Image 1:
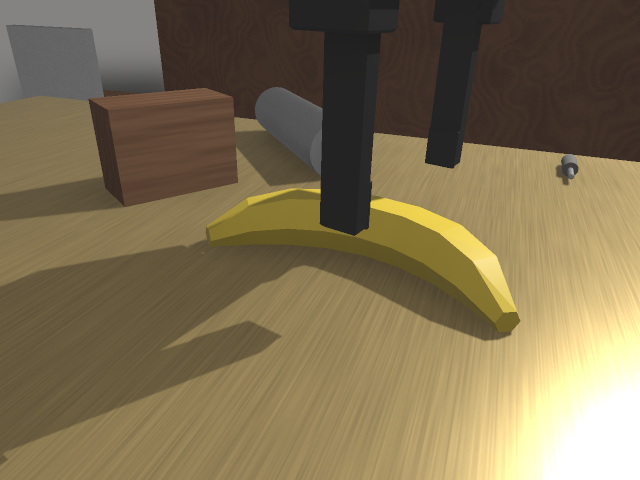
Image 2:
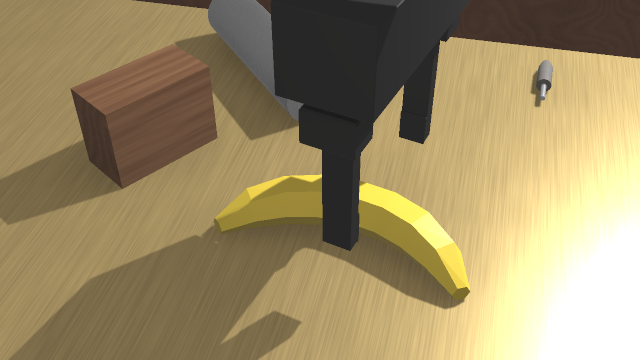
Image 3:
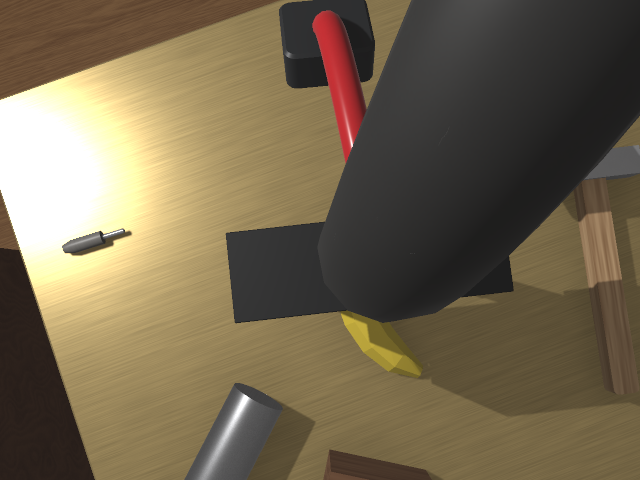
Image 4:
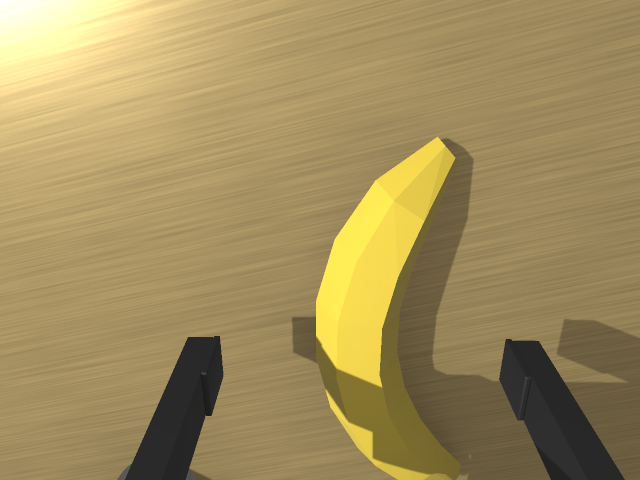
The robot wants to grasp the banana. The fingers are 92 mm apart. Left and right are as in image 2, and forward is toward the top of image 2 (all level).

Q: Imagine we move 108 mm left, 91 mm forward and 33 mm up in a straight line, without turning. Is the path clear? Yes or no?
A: Yes
